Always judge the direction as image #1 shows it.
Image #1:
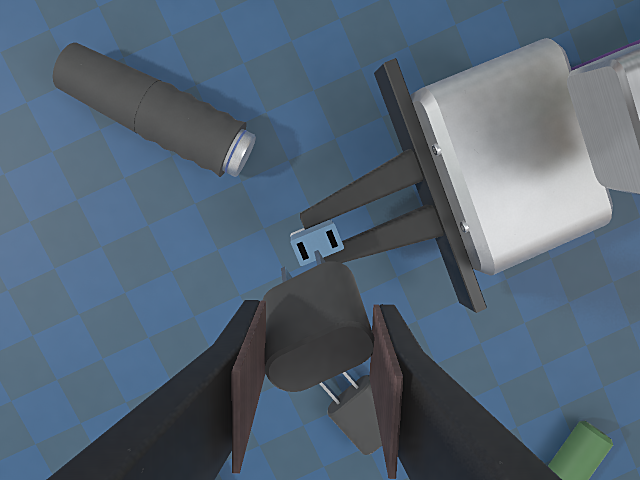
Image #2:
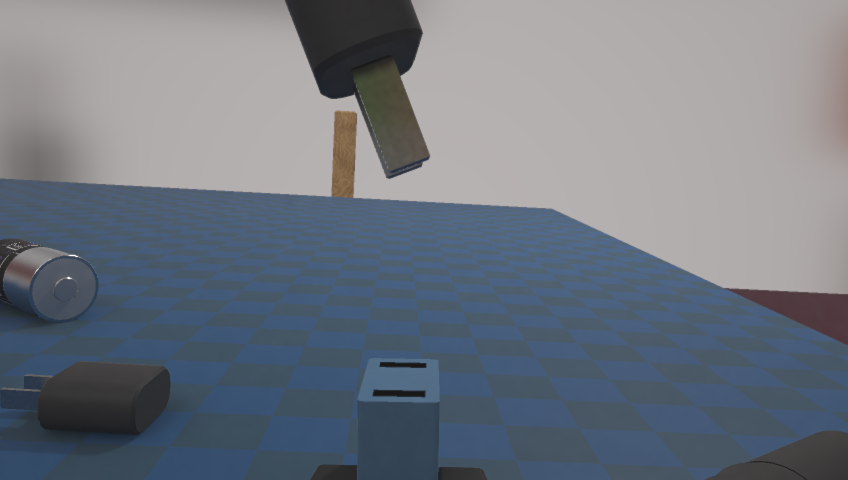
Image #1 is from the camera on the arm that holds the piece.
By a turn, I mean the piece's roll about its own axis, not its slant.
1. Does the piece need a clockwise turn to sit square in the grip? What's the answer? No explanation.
Yes
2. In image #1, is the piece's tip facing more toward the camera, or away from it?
Away
